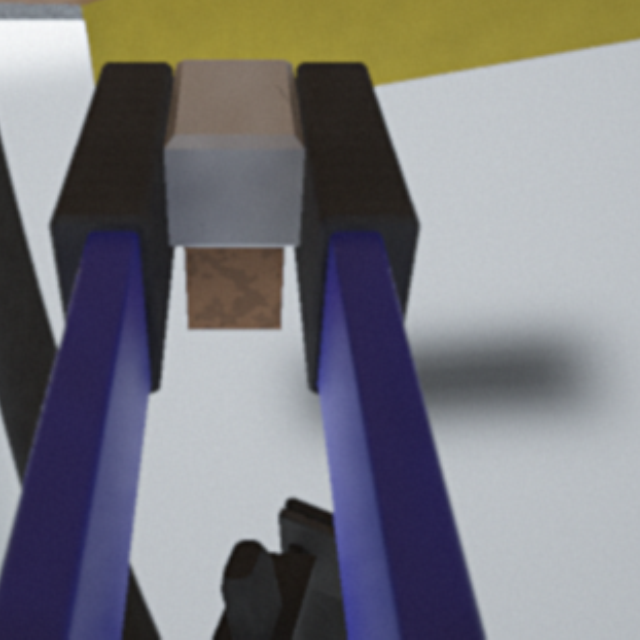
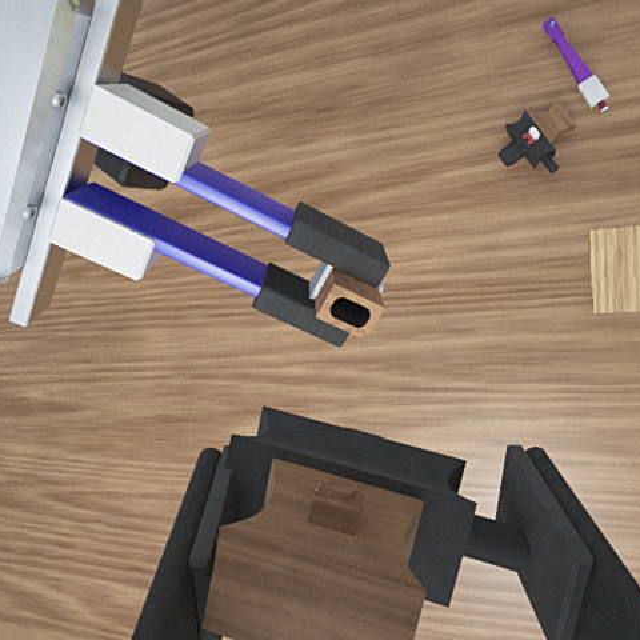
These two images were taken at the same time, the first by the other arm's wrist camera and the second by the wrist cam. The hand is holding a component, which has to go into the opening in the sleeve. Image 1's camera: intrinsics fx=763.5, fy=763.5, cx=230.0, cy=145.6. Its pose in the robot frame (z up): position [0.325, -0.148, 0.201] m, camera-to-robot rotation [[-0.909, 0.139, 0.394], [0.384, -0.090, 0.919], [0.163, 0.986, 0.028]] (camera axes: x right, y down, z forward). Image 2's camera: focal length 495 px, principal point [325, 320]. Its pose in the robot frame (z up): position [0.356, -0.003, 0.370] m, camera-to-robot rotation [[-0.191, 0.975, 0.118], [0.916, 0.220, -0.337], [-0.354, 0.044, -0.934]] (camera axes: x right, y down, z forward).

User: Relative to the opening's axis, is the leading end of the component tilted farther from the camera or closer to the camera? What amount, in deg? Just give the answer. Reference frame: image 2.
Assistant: 22° farther
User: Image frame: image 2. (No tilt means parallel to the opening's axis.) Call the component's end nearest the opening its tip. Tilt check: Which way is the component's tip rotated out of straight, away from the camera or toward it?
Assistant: The tip is rotated 22° away from the camera.
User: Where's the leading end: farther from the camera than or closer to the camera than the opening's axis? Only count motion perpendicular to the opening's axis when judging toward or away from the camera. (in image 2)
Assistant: closer
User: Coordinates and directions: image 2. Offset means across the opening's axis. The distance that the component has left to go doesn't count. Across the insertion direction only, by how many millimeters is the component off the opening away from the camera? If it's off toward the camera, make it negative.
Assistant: -3.6 mm
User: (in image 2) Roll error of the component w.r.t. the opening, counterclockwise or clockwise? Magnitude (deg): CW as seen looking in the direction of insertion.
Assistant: 17° counterclockwise
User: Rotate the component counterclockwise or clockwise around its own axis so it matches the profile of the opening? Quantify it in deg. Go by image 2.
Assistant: 17° clockwise
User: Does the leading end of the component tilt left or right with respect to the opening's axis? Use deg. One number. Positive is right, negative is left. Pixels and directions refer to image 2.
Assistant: 9
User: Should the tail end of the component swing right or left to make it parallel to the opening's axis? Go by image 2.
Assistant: right
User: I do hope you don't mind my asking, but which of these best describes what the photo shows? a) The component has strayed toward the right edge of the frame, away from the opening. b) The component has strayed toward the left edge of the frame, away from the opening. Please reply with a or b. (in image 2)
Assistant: b
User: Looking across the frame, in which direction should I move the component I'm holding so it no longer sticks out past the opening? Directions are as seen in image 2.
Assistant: To the right.
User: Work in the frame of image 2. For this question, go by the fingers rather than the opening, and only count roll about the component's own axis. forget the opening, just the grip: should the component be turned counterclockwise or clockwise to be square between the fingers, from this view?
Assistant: counterclockwise
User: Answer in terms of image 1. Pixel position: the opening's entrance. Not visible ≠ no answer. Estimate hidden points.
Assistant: [234, 284]
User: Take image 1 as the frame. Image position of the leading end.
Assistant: [242, 558]
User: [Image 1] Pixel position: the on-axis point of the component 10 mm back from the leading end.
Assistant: [253, 603]
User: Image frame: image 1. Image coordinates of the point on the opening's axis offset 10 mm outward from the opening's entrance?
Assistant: [234, 333]
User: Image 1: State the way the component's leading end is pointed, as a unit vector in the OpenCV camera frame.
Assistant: [-0.21, -0.96, -0.21]
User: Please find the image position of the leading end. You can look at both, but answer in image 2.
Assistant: [360, 445]
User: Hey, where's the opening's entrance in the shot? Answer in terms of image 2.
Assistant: [350, 312]
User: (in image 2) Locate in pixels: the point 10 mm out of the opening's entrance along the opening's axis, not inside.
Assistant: [352, 327]
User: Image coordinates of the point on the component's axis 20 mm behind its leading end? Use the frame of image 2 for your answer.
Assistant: [346, 492]
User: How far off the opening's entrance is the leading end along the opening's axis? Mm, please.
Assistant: 64.9 mm
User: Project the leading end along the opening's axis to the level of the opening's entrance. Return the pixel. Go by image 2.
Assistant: [341, 303]
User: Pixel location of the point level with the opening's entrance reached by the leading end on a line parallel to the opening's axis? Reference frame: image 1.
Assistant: [245, 303]
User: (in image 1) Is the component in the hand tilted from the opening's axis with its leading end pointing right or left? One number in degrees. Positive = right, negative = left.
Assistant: -12
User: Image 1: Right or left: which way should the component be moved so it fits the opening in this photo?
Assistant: left
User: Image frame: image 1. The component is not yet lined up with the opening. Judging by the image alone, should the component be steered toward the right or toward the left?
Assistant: Toward the left
